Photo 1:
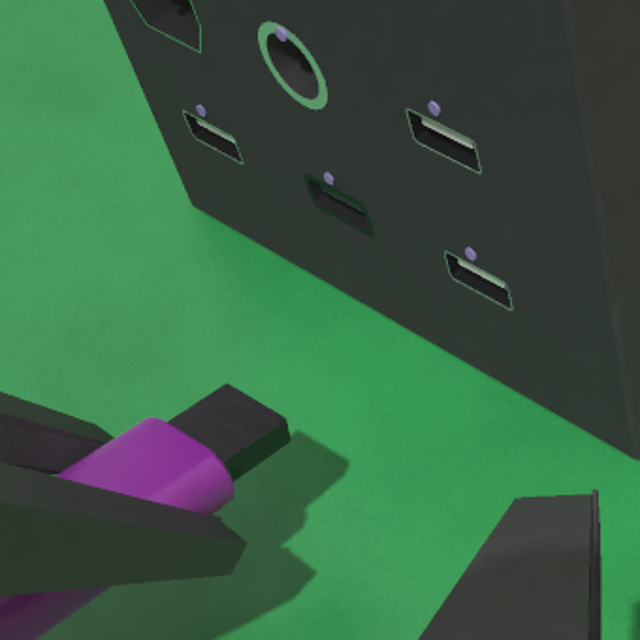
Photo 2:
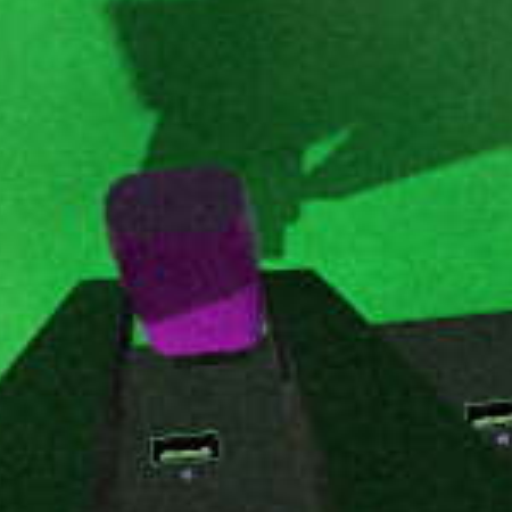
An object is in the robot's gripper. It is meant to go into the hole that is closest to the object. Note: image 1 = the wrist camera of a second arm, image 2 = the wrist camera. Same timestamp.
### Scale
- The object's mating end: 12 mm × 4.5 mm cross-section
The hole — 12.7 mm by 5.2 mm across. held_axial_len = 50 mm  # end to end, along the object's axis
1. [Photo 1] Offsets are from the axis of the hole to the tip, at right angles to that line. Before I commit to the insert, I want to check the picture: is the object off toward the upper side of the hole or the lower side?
It's off toward the upper side in the picture.

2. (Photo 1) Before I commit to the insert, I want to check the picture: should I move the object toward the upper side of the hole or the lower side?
Move it toward the lower side in the picture.

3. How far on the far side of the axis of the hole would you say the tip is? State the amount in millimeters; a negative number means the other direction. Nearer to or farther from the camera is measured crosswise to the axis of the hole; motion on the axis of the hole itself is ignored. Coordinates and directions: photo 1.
4.8

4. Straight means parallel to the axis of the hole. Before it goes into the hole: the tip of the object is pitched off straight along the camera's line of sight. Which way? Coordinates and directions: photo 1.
Away from the lens

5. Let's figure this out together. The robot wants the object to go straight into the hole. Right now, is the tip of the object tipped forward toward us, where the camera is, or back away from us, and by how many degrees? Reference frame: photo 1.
Back away from us, 8 degrees.

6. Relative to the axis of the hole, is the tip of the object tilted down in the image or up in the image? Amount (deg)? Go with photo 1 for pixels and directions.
4° down

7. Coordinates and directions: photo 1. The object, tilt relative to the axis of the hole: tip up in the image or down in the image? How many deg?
4° down
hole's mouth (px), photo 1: x=478, y=280
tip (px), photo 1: x=259, y=411
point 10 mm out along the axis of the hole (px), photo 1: x=431, y=319
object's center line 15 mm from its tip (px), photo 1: x=174, y=469
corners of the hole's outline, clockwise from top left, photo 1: x=444, y=251, x=506, y=284, x=512, y=309, x=451, y=277
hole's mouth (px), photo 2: x=185, y=448
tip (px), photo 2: x=211, y=351
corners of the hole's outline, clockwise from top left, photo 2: x=151, y=439, x=216, y=432, x=219, y=457, x=152, y=464
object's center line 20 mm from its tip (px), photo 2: x=199, y=303
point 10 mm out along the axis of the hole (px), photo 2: x=180, y=427
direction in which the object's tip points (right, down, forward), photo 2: [0.03, 0.37, 0.93]
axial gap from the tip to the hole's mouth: 37.3 mm
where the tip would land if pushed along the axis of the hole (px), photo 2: x=221, y=445
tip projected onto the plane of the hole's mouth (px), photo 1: x=445, y=262

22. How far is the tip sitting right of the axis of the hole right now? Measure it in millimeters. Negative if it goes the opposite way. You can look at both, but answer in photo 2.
7.0

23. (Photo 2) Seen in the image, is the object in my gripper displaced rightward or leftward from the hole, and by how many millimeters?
Rightward, 7.0 mm
